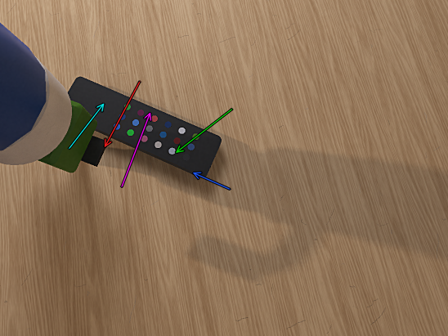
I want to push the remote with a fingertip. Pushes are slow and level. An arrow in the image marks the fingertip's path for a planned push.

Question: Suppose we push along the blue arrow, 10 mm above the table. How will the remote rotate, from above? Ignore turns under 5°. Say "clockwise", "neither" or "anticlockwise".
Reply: neither
